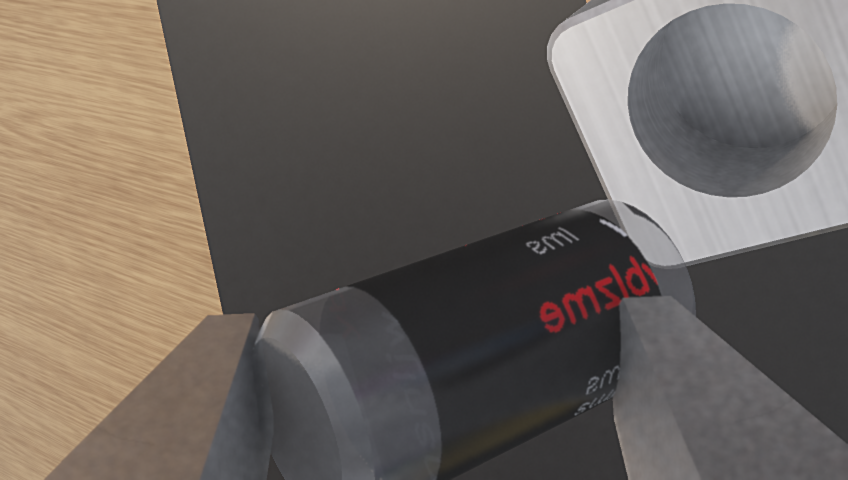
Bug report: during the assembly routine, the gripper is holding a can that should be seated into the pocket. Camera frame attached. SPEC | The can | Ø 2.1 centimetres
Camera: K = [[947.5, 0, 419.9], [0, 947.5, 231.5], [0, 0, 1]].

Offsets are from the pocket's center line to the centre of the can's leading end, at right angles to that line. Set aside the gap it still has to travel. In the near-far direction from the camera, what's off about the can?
It's too far from the camera.
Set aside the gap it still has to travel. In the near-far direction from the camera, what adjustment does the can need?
Move it nearer the camera.
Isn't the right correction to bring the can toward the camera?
Yes
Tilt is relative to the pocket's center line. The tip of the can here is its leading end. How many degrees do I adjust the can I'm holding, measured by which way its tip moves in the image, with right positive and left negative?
-26°
